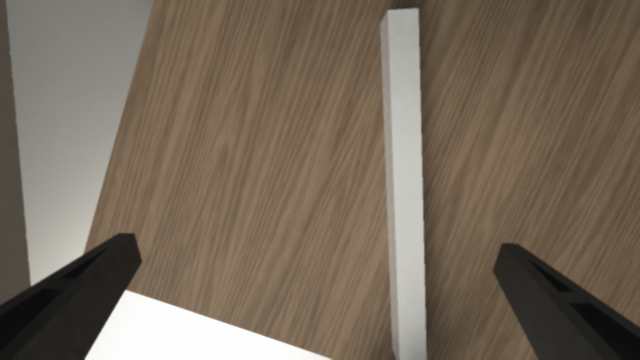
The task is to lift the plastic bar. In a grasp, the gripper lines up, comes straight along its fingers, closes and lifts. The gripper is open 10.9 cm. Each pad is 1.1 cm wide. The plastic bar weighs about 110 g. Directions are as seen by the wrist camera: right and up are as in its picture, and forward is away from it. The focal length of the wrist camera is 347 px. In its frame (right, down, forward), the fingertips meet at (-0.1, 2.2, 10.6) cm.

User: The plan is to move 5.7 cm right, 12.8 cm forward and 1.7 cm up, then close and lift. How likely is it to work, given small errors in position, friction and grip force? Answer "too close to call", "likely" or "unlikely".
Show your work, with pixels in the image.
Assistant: Open fingertips: (322, 186) and (484, 190)
Their height above the table: 2.1 cm
Way in: clear.
The fingers overlap it by 0.9 cm from their tips.
Width at the pads: 1.9 cm
Once gripped, the pads press on it about 5° from head-on.
Weight: about 110 g
Center of mass: (403, 198)
The pads can hold that.
Answer: likely
